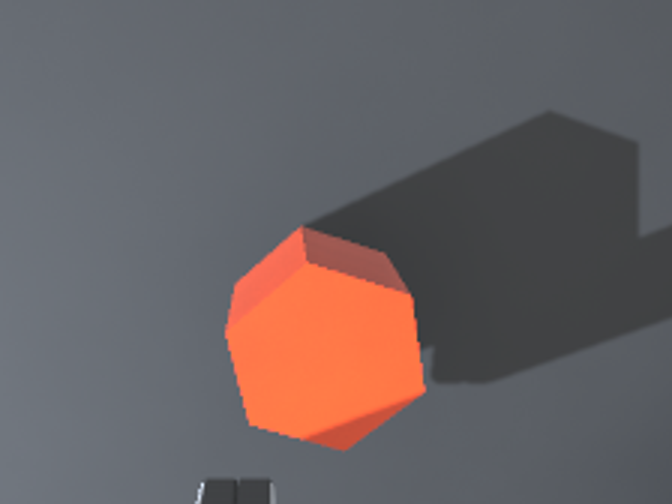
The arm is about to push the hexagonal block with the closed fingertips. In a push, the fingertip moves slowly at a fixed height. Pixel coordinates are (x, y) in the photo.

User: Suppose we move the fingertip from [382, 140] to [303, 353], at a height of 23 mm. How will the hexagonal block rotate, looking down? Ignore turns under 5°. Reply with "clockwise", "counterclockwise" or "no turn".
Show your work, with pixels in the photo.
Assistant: In the photo, it goes mostly down.
The center of mass is at [321, 333]. Projected to the push's height, it's at [323, 343].
The push's line passes left of the center of mass.
Pushing down, left of the center of mass, turns it counterclockwise.
Answer: counterclockwise
